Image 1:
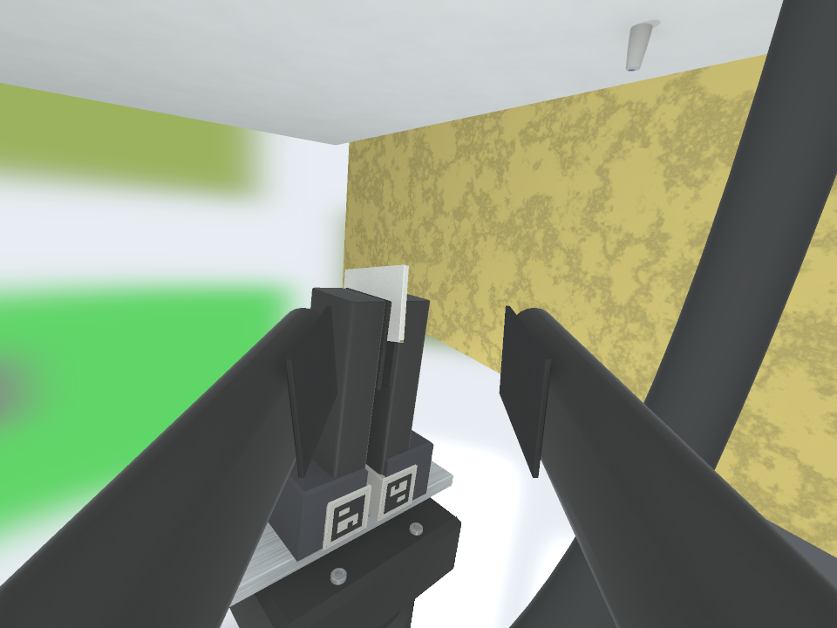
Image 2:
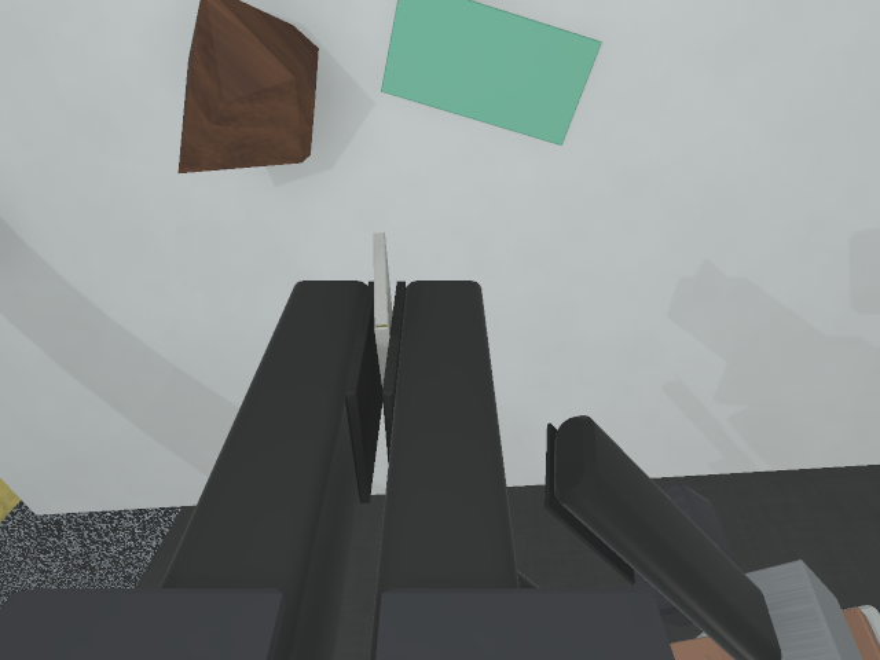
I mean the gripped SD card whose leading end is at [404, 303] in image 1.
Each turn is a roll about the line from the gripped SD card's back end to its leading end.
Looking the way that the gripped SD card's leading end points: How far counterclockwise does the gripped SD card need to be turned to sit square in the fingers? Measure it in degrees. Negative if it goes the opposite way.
-6
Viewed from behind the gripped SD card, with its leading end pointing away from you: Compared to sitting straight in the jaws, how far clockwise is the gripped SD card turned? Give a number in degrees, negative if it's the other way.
-6
